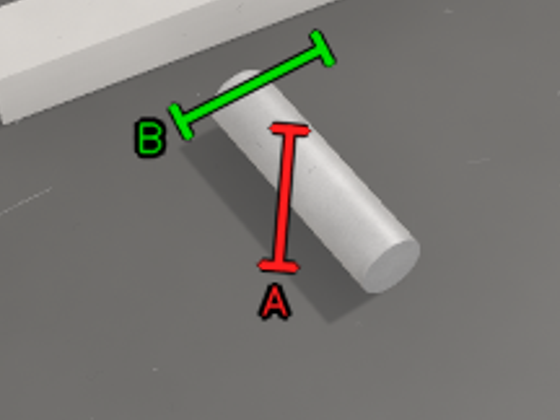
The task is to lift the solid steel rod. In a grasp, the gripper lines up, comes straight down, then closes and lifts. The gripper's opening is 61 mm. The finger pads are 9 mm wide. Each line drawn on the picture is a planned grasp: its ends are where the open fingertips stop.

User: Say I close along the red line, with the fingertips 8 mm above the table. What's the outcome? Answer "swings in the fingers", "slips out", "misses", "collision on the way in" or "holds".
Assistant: collision on the way in
